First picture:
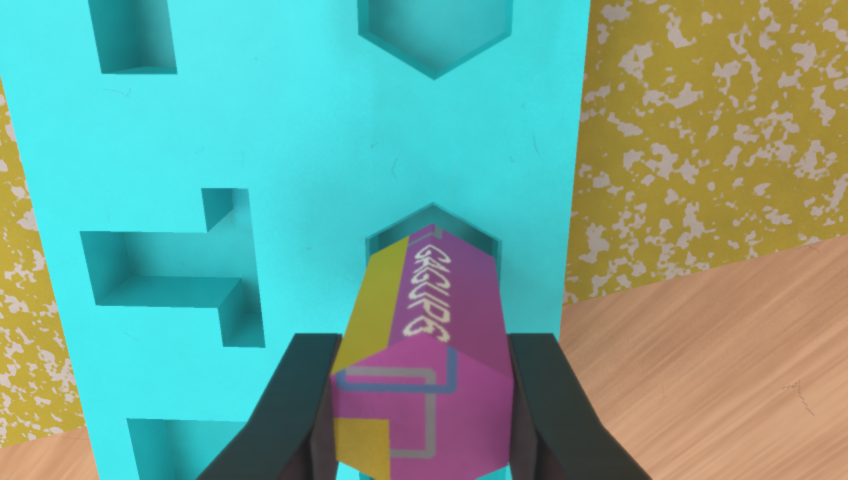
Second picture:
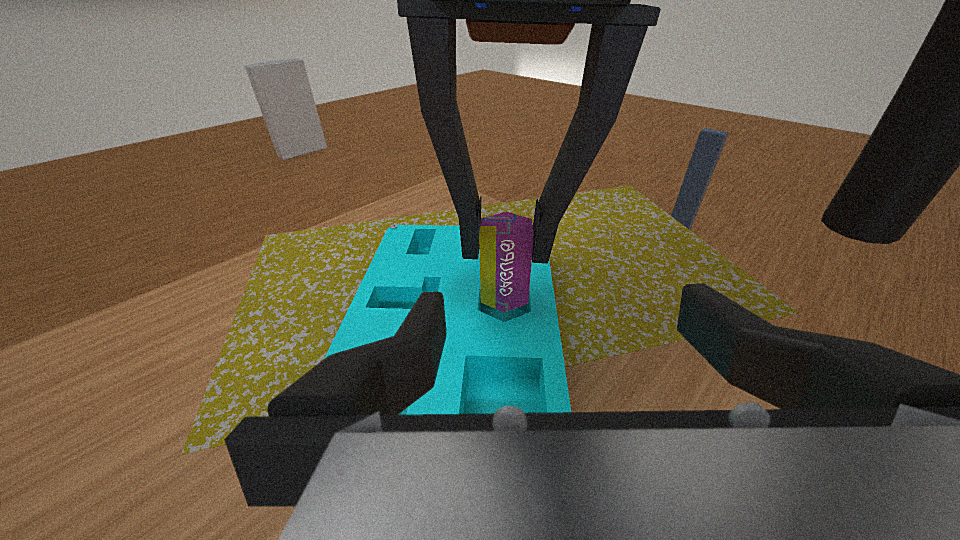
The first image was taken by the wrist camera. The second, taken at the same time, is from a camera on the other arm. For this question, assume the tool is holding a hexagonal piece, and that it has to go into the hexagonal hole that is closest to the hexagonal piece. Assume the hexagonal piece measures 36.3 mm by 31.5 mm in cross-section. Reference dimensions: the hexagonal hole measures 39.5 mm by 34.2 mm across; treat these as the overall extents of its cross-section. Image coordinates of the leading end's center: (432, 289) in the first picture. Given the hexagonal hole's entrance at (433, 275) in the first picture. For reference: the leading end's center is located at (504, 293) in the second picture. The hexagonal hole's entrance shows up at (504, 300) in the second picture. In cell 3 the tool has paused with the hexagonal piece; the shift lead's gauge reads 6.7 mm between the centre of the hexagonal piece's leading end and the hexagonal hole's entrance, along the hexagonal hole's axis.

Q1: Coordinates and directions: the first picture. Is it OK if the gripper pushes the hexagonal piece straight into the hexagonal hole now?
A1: Yes. It's lined up and straight, so slide it straight in.
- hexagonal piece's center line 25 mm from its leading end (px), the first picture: (428, 338)
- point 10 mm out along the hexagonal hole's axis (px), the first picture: (431, 291)
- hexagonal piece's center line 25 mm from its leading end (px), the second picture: (505, 265)
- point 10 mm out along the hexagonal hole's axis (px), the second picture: (504, 289)
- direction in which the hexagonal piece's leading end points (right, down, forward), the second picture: [0.02, 0.79, 0.62]
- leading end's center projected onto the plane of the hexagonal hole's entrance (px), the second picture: (504, 301)
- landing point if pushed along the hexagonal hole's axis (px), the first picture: (432, 278)
